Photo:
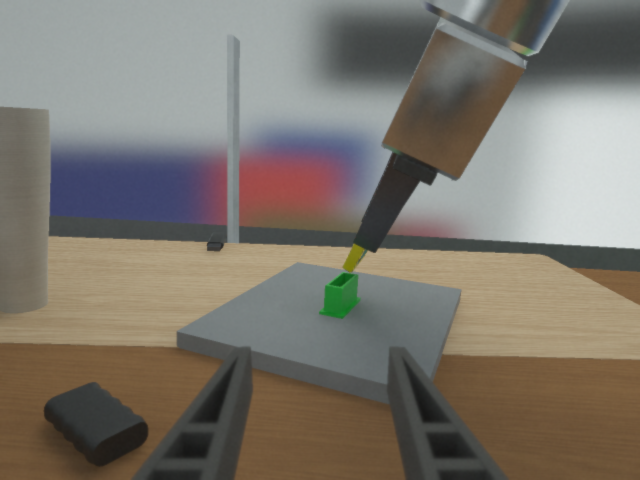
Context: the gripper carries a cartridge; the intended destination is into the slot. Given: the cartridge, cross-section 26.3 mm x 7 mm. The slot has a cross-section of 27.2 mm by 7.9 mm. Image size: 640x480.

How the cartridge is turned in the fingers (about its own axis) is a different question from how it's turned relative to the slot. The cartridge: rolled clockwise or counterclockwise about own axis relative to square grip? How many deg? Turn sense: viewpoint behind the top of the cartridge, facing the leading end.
11° clockwise
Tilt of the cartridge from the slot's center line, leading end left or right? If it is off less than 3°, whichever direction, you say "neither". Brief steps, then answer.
Leading end at (353, 262)
10 mm back along its center line: (359, 250)
If it were straight, that would be at (354, 247)
The difference has a component of 5.4 px right
At about 1.59 px/mm, that's 5.4 / 1.59 = 3.4 mm
Its top leans asin(3.4 / 10) = 20° that way, so its leading end points left
Answer: Left
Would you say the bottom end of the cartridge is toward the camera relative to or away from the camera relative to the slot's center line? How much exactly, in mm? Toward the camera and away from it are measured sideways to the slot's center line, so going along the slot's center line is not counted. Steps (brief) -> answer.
Leading end at (353, 262), slot at (342, 279)
Gap along the axis ≈ 6.7 mm
Pushed straight in, it lands at (352, 272)
Its miss has a component of 7.2 px away from the camera
Scale that way ≈ 0.49 px/mm
Offset = 7.2 / 0.49 = 14.7 mm
Answer: 14.7 mm away
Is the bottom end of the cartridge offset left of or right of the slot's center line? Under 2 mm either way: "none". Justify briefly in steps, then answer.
Leading end at (353, 262), slot at (342, 279)
Gap along the axis ≈ 6.7 mm
Pushed straight in, it lands at (352, 272)
Its miss has a component of 9.6 px right
Scale that way ≈ 1.59 px/mm
Offset = 9.6 / 1.59 = 6.0 mm
Answer: Right
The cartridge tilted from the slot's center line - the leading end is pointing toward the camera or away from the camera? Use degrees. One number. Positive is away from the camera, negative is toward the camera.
18
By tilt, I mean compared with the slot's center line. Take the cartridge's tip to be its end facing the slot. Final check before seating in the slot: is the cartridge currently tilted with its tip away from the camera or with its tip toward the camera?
It is tilted with its tip 18° away from the camera.
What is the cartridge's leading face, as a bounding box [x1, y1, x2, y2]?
[343, 253, 362, 272]
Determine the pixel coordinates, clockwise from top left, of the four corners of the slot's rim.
(328, 284), (343, 272), (355, 274), (340, 287)
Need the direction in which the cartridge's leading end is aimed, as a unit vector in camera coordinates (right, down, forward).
[-0.36, 0.78, 0.51]
